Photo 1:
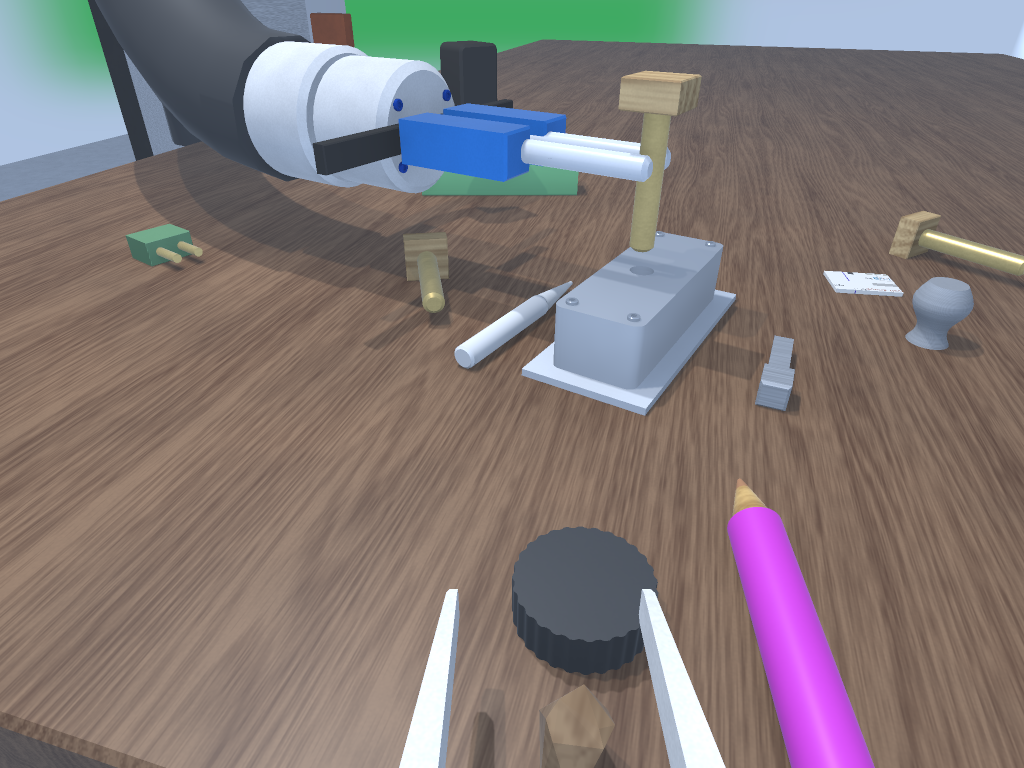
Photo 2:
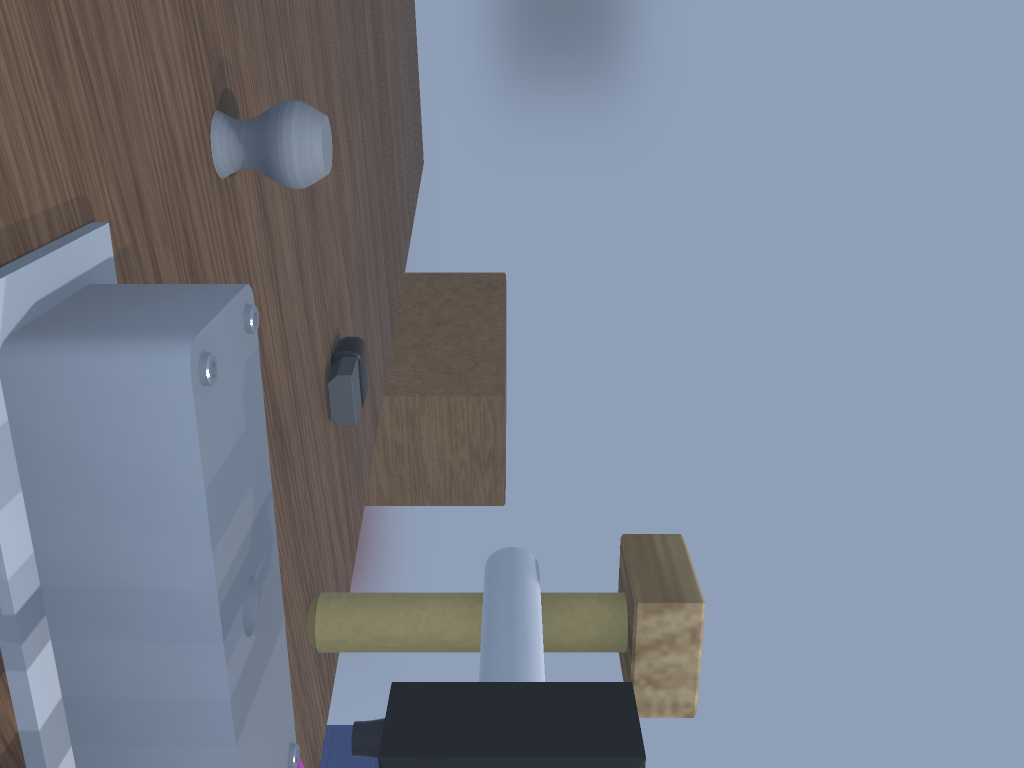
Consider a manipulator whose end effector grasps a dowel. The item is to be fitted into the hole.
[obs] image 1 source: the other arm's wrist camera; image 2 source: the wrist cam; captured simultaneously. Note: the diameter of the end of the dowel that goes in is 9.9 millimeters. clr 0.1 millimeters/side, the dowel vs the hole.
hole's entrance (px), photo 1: (641, 270)
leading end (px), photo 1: (641, 249)
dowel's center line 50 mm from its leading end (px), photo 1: (657, 118)
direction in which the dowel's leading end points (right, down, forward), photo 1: [-0.01, 0.84, 0.54]
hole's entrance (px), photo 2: (250, 606)
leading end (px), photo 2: (311, 622)
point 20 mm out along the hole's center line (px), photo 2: (368, 606)
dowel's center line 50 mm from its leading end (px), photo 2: (606, 622)
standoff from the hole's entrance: 10.2 mm
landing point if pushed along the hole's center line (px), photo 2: (251, 622)
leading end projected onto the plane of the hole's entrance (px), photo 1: (638, 272)

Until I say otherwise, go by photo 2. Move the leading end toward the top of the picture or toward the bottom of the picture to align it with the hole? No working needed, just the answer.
up

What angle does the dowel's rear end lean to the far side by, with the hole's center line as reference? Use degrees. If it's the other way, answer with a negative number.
0

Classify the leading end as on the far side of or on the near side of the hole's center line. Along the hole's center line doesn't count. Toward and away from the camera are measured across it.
far side
